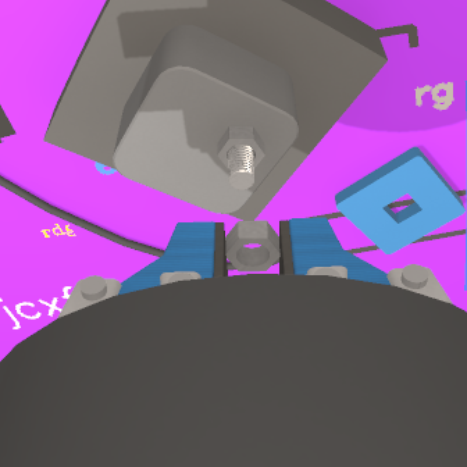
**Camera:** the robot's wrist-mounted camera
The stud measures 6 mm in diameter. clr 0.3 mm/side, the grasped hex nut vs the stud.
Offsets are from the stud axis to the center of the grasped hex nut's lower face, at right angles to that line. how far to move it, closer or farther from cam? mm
farther, 1.0 mm
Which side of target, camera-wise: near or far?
Near.
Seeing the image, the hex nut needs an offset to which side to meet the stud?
The left
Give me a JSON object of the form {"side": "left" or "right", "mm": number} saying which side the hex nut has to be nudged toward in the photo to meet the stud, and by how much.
{"side": "left", "mm": 1.9}
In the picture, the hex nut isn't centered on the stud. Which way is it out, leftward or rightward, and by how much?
Rightward, 1.9 mm
